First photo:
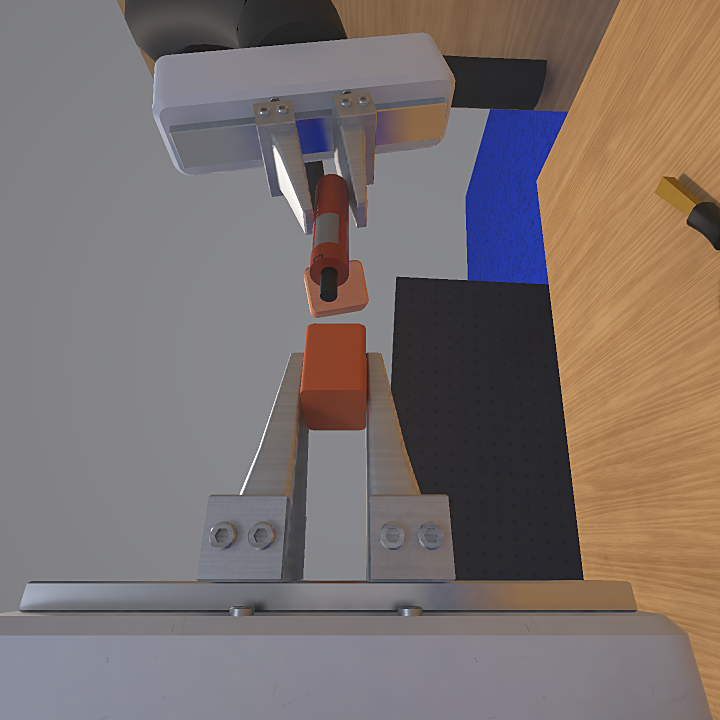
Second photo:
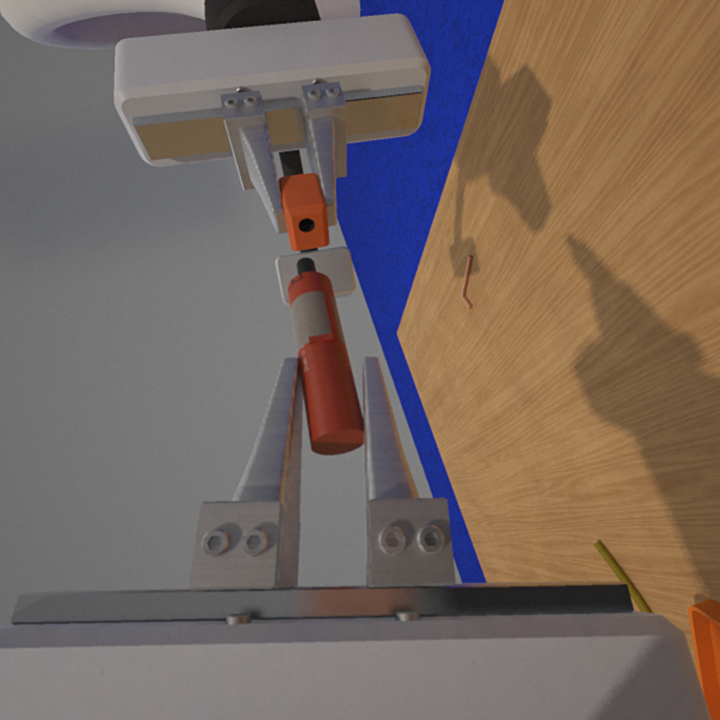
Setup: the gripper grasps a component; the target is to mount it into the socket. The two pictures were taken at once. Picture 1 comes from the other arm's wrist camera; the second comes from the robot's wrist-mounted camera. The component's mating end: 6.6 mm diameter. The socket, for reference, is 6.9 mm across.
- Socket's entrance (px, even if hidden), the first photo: (336, 348)
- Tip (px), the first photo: (328, 296)
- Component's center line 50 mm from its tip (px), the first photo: (331, 215)
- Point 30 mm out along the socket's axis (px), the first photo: (339, 282)
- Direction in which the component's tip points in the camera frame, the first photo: [0.02, 0.80, -0.60]
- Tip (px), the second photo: (305, 264)
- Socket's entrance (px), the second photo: (306, 225)
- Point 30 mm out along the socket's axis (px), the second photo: (318, 275)
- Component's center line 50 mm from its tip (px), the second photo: (327, 379)
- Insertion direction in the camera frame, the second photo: [-0.22, -0.80, 0.56]
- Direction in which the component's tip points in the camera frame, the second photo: [-0.20, -0.80, 0.57]
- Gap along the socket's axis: 29.2 mm
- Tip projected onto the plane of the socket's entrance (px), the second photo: (294, 214)
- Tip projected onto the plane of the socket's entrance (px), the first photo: (324, 359)
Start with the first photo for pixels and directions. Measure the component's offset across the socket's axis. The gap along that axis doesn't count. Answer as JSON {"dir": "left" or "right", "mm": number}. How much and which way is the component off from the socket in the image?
{"dir": "left", "mm": 3.6}
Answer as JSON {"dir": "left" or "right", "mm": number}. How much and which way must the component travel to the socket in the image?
{"dir": "right", "mm": 3.6}
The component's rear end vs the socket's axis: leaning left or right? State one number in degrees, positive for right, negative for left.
-1
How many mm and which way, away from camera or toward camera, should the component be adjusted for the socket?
6.2 mm toward the camera.
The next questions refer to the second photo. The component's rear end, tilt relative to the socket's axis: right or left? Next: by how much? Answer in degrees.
Left, 1°
